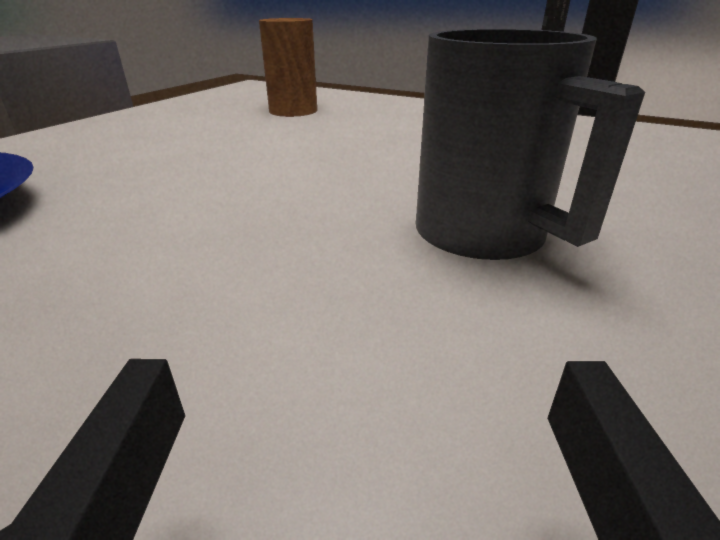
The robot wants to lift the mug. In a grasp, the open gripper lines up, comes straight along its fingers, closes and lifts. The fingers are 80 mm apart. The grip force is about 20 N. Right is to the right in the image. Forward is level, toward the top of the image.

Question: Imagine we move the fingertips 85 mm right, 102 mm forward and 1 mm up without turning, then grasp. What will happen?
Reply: A finger catches its edge, and pushes it aside.

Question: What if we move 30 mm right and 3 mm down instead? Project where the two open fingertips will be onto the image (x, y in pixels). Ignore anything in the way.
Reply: [317, 399] and [691, 401]

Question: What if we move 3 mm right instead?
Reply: [189, 389] and [569, 391]
